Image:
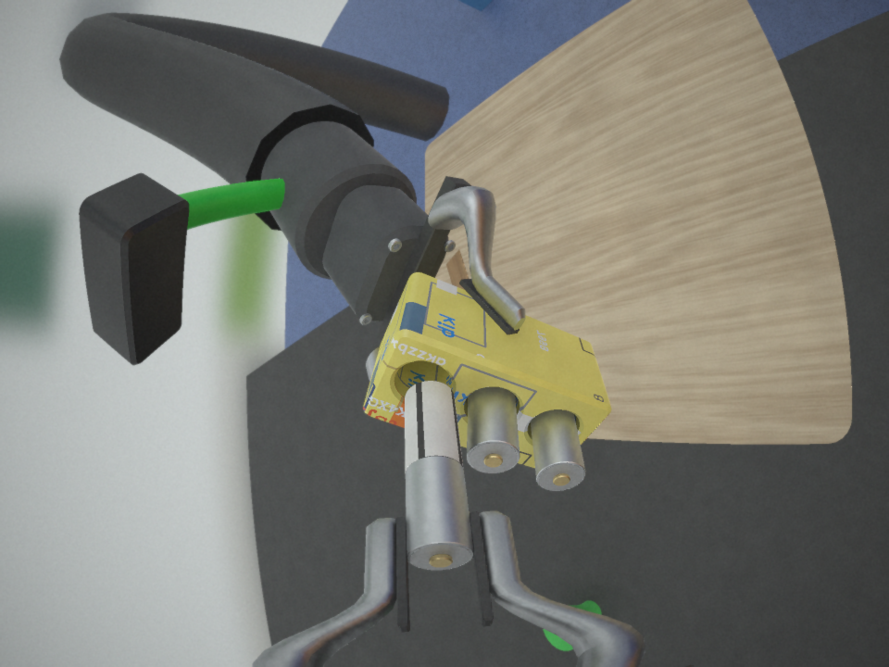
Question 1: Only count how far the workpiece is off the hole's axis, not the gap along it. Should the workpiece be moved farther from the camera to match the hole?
No
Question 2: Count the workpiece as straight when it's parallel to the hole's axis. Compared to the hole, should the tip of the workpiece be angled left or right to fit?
Right.
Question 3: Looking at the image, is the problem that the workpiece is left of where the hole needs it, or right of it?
It's right of it.
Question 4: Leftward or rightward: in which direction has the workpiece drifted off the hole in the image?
Rightward
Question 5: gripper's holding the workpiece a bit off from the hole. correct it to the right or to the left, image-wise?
to the left
